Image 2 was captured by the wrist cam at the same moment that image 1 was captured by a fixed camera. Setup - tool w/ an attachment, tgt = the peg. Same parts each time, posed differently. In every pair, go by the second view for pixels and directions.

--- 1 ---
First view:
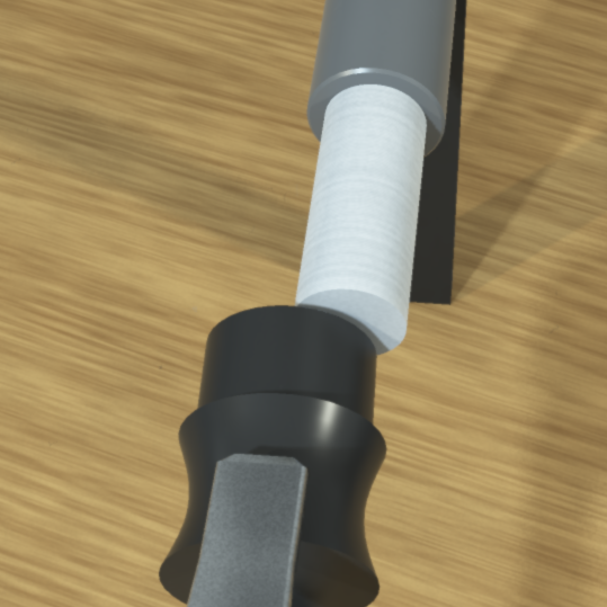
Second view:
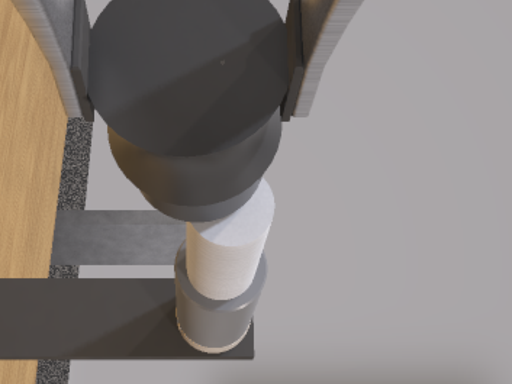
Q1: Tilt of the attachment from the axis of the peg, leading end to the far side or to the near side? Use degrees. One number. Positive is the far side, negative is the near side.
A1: 2.7

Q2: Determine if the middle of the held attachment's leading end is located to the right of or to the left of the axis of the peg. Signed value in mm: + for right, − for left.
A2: -8.0

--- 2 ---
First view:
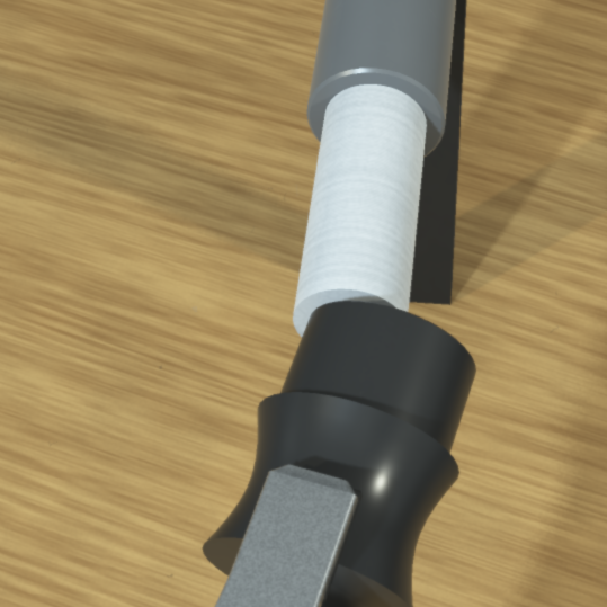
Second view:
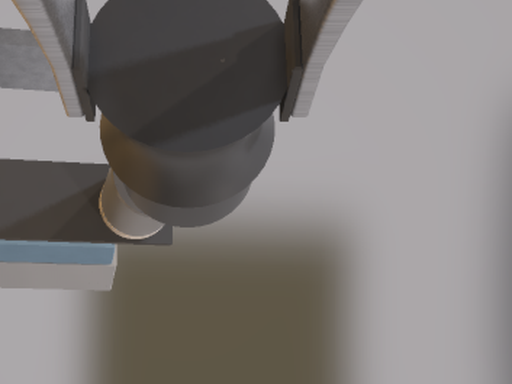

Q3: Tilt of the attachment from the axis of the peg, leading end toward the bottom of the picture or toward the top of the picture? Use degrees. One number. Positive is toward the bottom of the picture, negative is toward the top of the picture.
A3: 13.3

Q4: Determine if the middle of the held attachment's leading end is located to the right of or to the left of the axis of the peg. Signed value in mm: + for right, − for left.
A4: 0.2

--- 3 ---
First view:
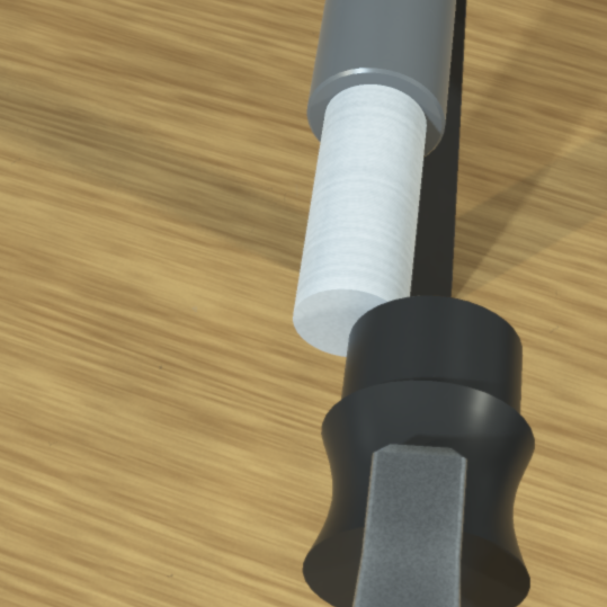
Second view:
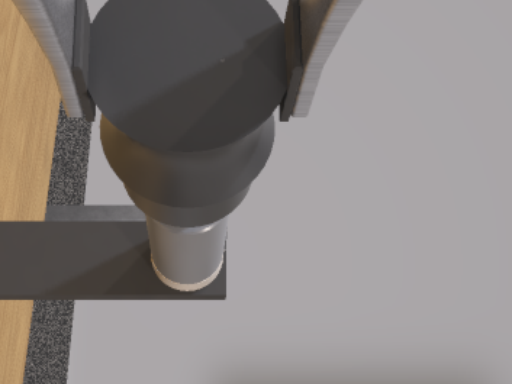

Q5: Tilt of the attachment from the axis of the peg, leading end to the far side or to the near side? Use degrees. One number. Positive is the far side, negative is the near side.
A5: 0.0

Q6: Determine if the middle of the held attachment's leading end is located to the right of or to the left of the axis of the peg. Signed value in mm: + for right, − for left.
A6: 0.0

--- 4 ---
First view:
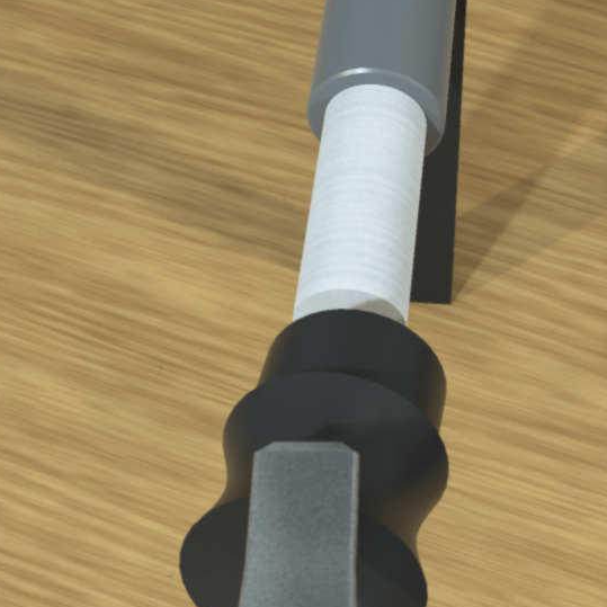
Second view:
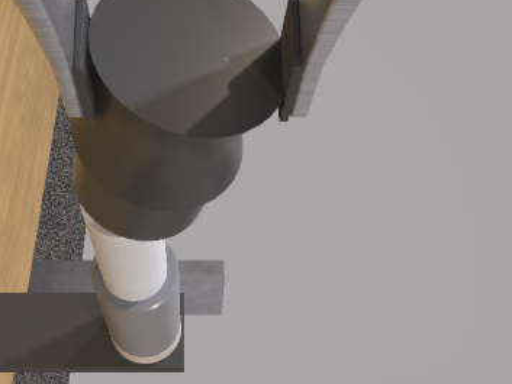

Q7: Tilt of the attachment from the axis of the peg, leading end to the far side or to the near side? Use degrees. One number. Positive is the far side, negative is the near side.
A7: -1.2

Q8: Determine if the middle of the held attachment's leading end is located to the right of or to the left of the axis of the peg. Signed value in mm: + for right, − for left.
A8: 5.0

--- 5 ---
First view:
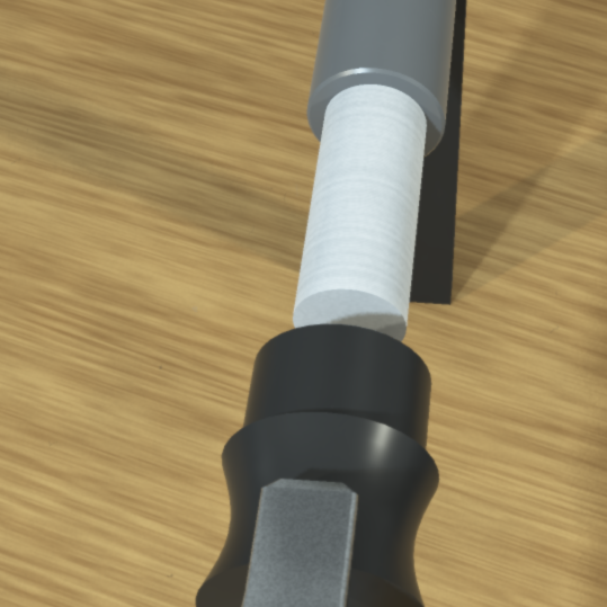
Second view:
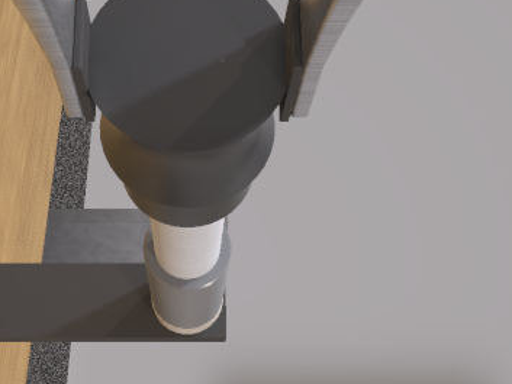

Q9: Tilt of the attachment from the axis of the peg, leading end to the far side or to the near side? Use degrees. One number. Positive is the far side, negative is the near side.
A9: 0.0

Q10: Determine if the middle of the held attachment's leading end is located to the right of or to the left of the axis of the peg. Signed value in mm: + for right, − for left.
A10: 0.0
